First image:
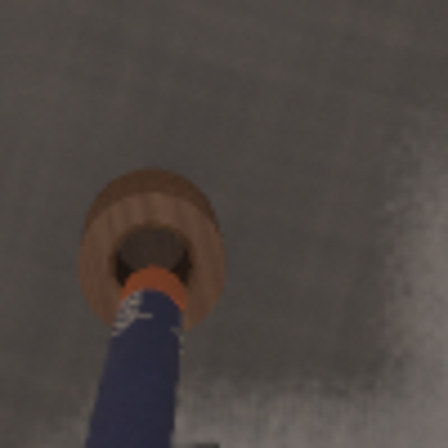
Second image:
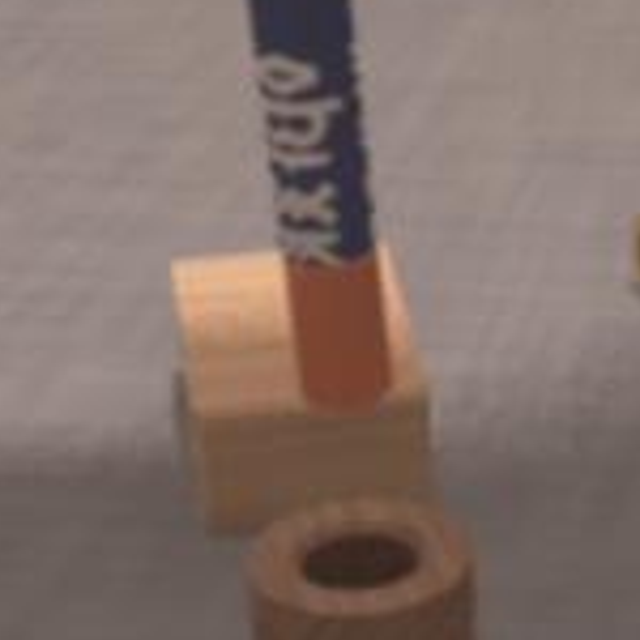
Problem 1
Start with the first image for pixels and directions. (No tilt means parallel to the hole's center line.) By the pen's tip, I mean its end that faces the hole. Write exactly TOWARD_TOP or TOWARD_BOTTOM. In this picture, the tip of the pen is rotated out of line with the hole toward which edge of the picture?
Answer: TOWARD_TOP

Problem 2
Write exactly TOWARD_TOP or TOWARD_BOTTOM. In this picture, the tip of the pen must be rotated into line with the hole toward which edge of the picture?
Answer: TOWARD_BOTTOM

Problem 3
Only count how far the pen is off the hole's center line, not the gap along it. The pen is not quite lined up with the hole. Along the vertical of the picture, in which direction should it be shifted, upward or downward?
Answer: Upward

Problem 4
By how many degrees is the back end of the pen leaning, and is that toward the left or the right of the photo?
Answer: 3°, toward the left.
